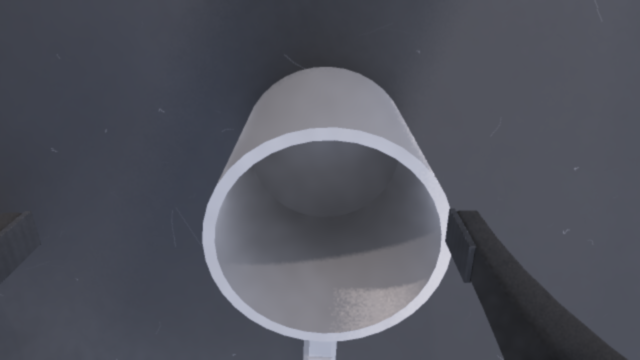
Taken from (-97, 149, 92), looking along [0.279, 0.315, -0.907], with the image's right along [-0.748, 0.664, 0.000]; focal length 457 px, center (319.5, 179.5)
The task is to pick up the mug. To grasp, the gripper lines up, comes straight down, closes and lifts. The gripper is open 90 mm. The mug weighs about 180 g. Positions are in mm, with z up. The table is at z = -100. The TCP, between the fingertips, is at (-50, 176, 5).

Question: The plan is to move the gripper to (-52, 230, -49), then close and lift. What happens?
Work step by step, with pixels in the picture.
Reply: Open fingertips: (253, 241) and (499, 240)
Their height above the table: 51 mm
Way in: a finger hits the mug at (237, 292).
Answer: A finger hits the mug on the way in.

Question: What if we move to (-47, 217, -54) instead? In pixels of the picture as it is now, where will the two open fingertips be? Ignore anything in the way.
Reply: (219, 220) and (464, 219)

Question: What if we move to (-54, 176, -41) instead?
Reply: (129, 142) and (420, 140)

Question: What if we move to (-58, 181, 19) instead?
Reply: (43, 257) and (514, 254)

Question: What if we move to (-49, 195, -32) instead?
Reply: (155, 207) and (448, 205)
